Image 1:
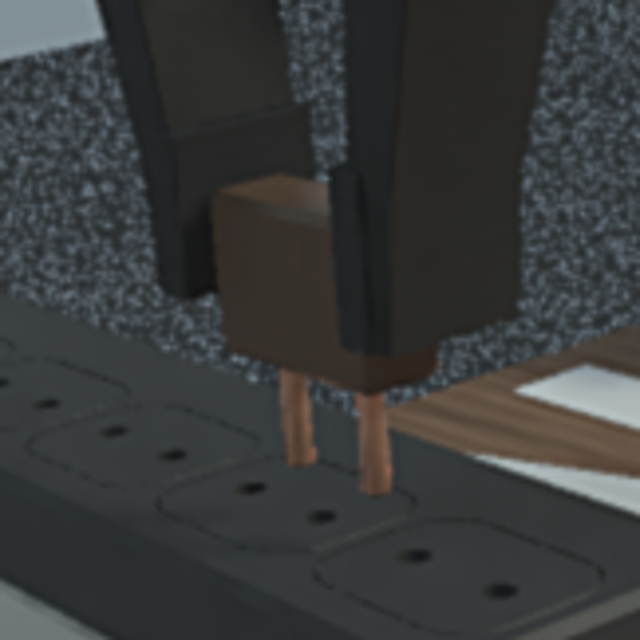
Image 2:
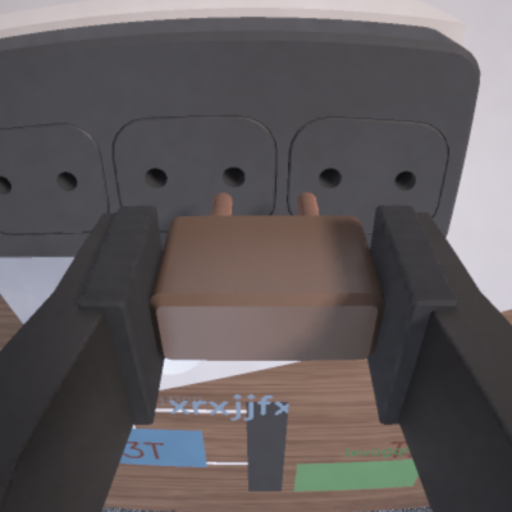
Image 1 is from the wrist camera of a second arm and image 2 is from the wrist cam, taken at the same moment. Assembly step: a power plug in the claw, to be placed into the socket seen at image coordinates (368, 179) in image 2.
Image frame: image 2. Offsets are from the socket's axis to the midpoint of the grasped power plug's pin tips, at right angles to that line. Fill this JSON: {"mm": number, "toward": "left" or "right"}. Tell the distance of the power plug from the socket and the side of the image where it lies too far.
{"mm": 25, "toward": "left"}
